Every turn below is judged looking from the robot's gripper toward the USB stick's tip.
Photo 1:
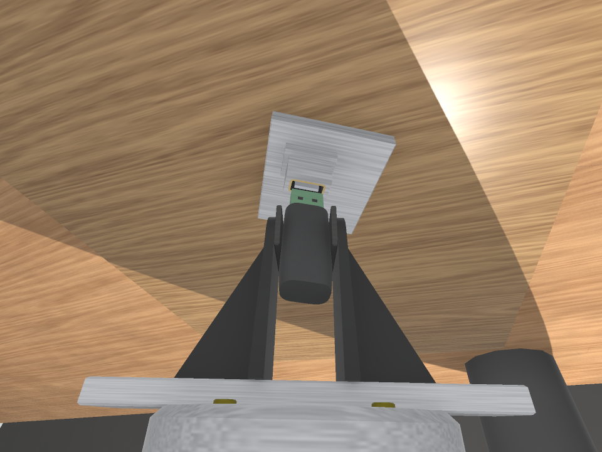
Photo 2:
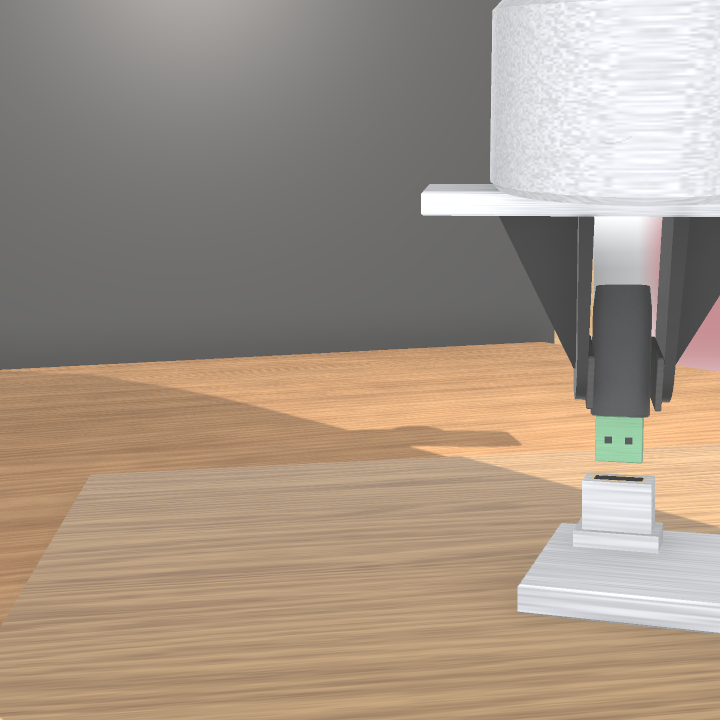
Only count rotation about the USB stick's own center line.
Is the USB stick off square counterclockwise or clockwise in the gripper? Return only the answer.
clockwise
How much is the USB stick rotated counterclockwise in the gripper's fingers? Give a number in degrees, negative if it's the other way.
-11
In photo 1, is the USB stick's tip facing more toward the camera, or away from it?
away
